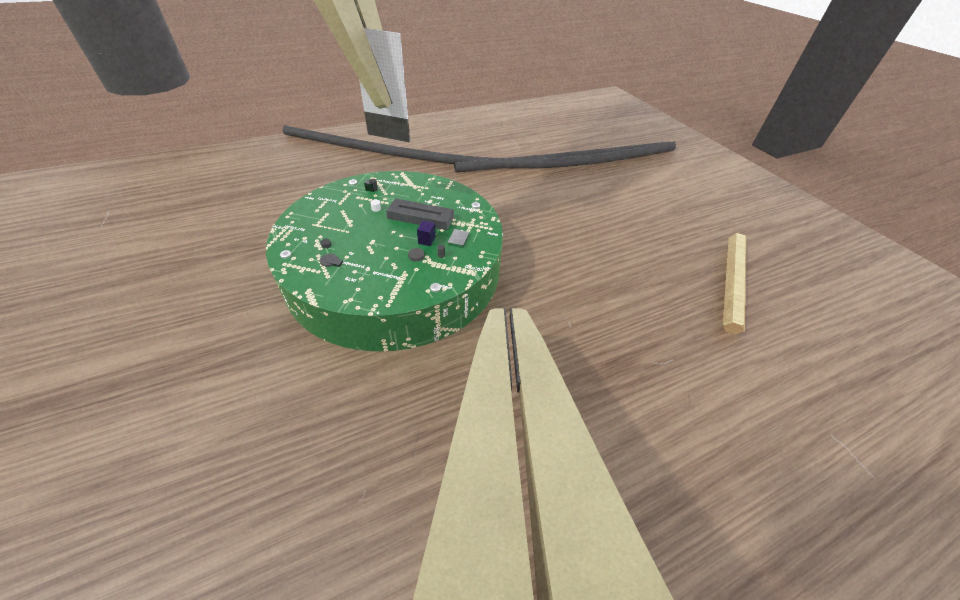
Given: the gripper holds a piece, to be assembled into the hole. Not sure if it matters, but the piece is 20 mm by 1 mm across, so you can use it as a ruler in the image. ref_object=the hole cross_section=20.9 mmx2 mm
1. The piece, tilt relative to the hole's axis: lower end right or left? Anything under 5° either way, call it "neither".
neither
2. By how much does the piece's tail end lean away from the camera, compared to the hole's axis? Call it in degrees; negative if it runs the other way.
0
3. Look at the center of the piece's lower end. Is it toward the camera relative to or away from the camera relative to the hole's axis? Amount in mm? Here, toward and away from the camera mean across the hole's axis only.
14.6 mm away
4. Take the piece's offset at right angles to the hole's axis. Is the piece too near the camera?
No
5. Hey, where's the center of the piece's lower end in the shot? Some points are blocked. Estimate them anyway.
(388, 138)
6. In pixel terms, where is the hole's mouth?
(420, 209)
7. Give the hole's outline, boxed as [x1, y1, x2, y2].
[398, 204, 441, 214]
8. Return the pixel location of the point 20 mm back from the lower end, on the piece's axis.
(382, 89)
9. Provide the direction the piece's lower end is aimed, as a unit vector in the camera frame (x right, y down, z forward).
[-0.04, 0.68, 0.73]
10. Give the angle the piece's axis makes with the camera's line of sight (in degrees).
65
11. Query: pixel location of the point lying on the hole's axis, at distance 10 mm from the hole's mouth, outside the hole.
(418, 190)
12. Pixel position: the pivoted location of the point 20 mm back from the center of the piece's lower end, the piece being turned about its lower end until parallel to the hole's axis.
(382, 89)
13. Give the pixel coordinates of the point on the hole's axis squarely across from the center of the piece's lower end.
(415, 152)
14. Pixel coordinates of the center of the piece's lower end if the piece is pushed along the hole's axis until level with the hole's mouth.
(396, 193)
